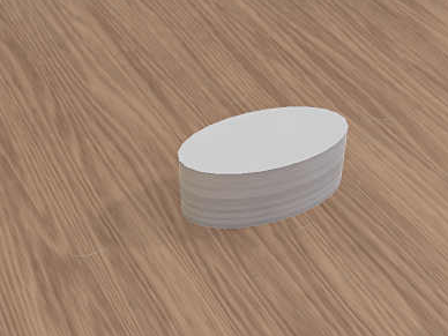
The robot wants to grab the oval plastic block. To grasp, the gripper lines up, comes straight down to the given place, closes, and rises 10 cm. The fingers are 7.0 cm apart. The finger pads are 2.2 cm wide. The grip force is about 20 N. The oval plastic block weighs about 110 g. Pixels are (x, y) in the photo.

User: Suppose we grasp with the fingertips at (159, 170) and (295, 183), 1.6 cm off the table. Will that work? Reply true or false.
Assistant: false
